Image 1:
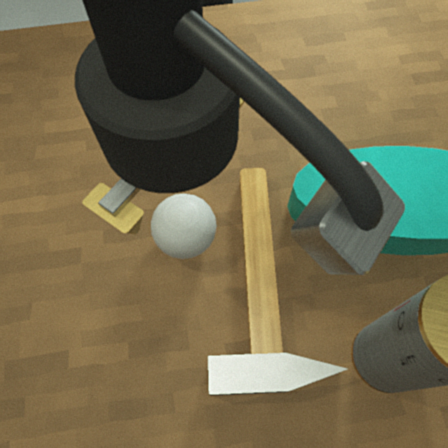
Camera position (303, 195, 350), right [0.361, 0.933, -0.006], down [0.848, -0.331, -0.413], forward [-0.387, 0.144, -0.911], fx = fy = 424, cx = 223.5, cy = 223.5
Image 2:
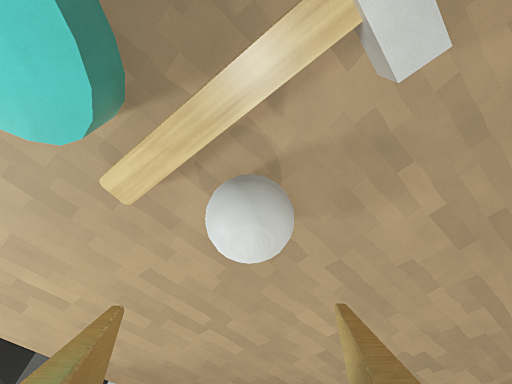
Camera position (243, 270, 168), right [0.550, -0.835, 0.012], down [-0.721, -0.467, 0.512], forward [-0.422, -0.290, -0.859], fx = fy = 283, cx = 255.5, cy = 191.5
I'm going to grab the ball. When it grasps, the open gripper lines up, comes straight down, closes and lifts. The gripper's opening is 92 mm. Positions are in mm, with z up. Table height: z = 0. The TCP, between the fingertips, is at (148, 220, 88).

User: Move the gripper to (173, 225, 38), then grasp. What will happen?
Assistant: It slips out as the fingers close.
